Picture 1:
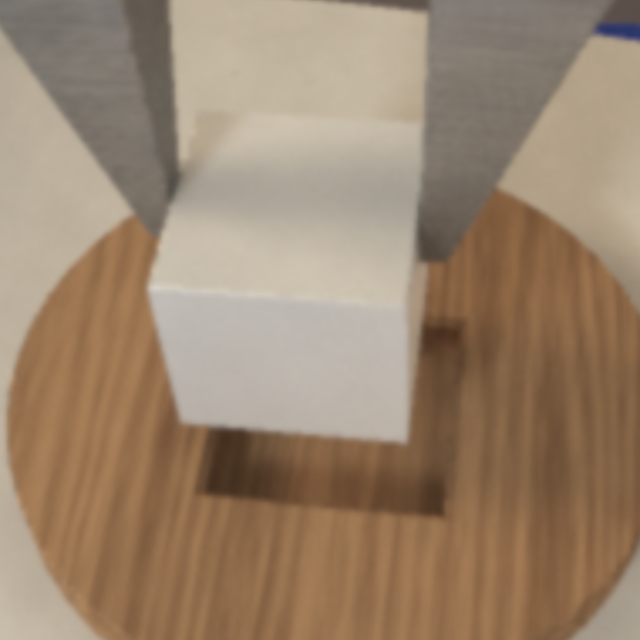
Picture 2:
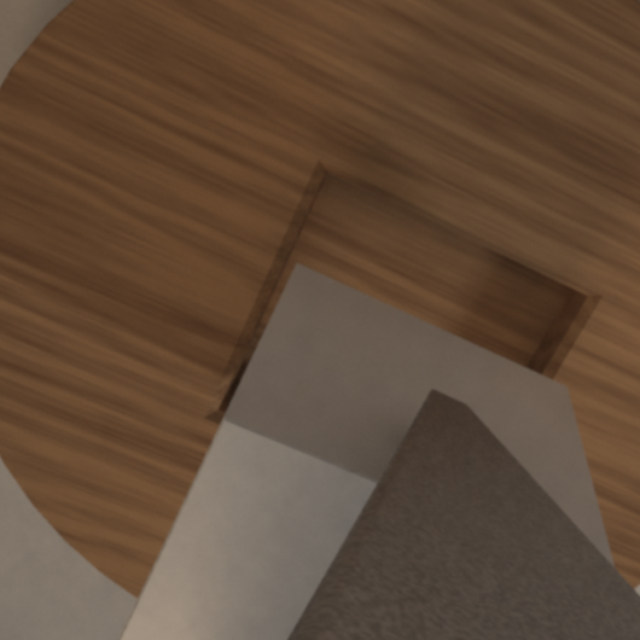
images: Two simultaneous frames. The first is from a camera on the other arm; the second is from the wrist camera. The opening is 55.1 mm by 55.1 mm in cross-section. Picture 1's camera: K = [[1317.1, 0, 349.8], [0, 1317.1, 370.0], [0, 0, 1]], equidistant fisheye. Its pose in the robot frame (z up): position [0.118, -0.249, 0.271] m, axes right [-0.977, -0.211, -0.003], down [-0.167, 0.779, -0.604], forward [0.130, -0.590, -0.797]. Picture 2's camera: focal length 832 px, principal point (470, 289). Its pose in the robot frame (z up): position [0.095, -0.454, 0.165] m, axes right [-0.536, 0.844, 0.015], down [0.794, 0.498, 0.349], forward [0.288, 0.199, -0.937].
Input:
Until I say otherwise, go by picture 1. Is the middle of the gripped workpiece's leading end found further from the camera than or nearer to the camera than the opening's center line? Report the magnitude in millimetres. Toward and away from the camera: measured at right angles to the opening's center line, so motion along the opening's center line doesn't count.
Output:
1.2 mm further
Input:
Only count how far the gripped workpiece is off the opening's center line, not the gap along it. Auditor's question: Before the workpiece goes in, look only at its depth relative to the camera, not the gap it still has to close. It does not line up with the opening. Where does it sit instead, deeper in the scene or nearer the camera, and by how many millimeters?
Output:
Deeper in the scene, 1.2 mm
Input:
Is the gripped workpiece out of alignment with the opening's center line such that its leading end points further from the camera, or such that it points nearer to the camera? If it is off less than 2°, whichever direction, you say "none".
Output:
none
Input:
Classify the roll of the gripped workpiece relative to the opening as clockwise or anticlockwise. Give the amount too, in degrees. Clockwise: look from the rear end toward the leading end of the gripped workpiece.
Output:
1° clockwise
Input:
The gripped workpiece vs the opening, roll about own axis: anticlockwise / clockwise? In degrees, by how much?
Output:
1° clockwise
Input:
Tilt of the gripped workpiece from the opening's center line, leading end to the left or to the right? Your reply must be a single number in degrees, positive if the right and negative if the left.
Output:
+2
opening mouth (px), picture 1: (337, 402)
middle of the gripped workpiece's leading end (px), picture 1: (309, 342)
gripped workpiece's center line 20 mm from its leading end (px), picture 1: (303, 285)
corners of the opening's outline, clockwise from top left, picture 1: (242, 304), (460, 323), (444, 512), (203, 488)
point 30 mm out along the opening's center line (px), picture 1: (336, 323)
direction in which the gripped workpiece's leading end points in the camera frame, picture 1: [0.04, 0.59, 0.81]
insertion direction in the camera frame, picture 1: [0.00, 0.60, 0.80]
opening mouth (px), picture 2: (398, 358)
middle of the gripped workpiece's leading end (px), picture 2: (373, 440)
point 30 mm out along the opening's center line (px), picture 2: (385, 437)
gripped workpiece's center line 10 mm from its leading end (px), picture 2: (367, 474)
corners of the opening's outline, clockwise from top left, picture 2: (324, 172), (589, 299), (460, 516), (215, 414)
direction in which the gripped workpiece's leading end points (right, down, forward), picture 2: [-0.02, -0.39, 0.92]
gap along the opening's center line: 22.0 mm
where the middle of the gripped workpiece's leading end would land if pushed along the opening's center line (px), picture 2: (383, 383)
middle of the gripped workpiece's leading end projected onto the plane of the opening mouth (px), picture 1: (311, 399)
